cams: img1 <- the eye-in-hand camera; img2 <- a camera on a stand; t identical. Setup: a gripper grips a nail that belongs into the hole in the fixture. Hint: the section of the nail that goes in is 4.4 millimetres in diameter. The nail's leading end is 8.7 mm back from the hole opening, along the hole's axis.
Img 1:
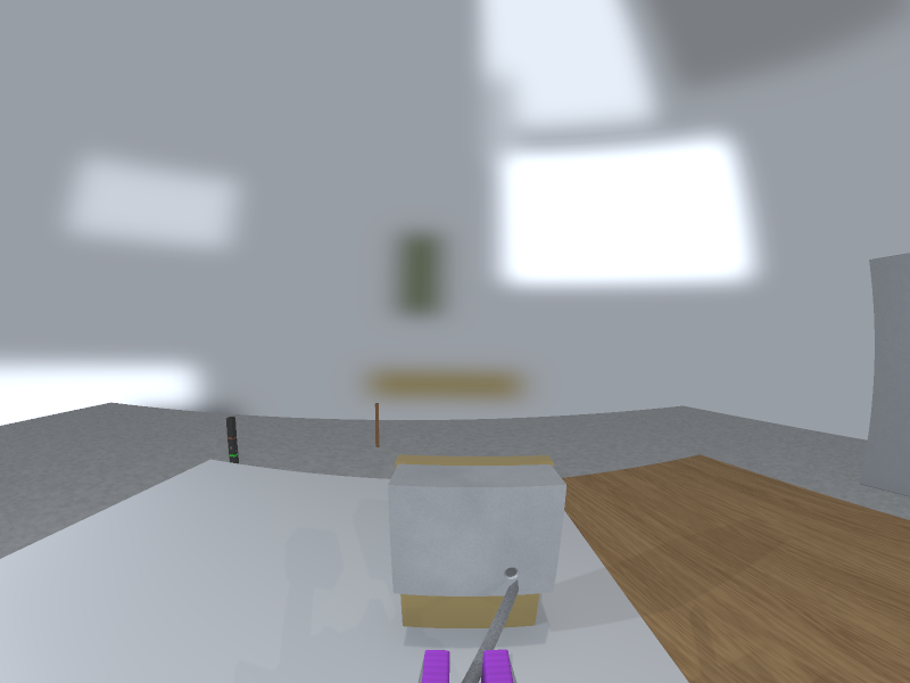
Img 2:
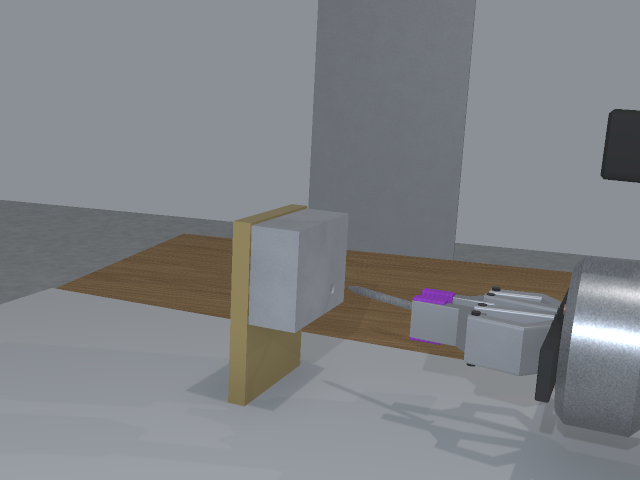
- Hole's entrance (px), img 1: x=511, y=573
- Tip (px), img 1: x=517, y=580
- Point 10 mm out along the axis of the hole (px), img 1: x=514, y=586
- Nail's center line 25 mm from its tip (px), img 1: x=501, y=617
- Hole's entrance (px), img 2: x=332, y=288
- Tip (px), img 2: x=347, y=286
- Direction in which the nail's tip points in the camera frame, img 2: [-0.72, -0.18, 0.67]
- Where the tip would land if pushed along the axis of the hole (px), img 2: x=333, y=284
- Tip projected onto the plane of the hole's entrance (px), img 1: x=514, y=569
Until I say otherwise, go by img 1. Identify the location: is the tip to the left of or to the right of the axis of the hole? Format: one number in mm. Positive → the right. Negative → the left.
1.5
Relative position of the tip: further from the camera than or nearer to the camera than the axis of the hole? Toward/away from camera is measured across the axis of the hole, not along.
Nearer
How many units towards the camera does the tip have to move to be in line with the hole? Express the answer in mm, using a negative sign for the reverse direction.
-1.8
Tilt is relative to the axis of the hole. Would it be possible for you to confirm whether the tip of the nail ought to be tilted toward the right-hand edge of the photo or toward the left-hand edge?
It ought to be tilted toward the left-hand edge.
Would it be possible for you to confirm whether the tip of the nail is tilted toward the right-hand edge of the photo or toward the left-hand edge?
It is tilted toward the right-hand edge.
